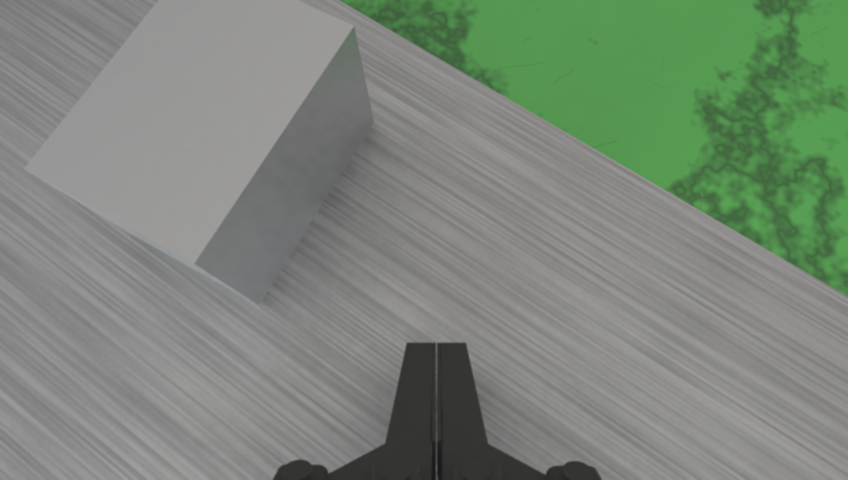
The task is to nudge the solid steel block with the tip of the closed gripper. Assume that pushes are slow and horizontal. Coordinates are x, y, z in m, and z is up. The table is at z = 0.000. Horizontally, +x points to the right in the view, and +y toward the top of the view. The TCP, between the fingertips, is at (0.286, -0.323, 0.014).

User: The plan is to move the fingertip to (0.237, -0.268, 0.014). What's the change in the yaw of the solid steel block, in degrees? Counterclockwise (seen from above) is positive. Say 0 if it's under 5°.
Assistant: 0
